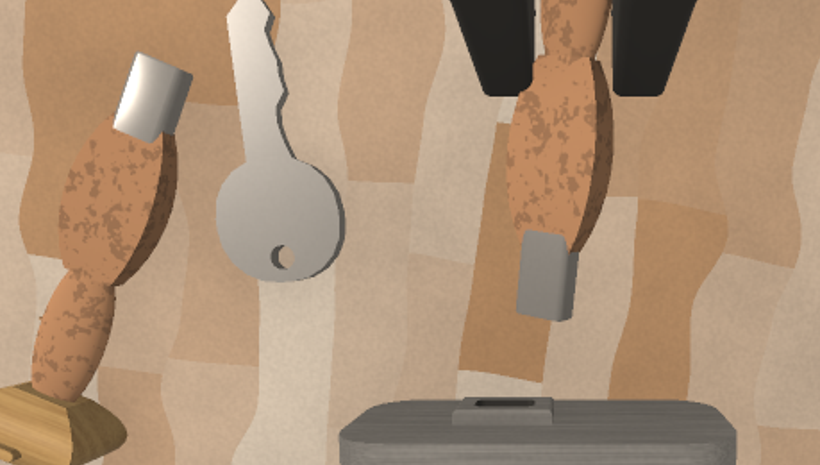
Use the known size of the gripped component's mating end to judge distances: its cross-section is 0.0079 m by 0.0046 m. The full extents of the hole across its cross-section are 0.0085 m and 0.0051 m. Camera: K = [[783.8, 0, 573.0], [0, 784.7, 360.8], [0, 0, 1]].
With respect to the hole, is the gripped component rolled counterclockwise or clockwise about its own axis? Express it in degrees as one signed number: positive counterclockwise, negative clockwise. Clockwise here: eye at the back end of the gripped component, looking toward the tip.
-26
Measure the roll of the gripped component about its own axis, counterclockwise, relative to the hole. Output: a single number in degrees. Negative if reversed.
-26
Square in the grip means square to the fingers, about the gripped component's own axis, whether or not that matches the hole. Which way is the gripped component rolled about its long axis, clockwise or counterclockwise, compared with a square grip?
clockwise
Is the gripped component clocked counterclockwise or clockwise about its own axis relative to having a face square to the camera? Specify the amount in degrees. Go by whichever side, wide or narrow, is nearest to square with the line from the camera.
clockwise, 27°
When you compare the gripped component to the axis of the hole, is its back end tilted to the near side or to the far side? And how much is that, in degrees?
near side, 7°
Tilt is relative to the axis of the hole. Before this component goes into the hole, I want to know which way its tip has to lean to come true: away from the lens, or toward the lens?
Toward the lens
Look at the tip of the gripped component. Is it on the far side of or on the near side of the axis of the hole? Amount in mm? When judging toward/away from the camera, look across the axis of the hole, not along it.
far side, 6 mm
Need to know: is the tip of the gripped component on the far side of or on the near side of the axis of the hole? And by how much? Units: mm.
far side, 6 mm
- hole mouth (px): (505, 403)
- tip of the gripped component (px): (543, 315)
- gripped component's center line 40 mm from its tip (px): (573, 25)
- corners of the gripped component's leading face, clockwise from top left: (512, 312), (528, 308), (574, 318), (560, 322)
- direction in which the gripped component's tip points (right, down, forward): [-0.11, 0.96, 0.25]
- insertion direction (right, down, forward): [0.00, 0.99, 0.14]
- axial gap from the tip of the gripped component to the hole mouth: 12 mm
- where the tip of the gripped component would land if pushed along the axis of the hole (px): (544, 395)
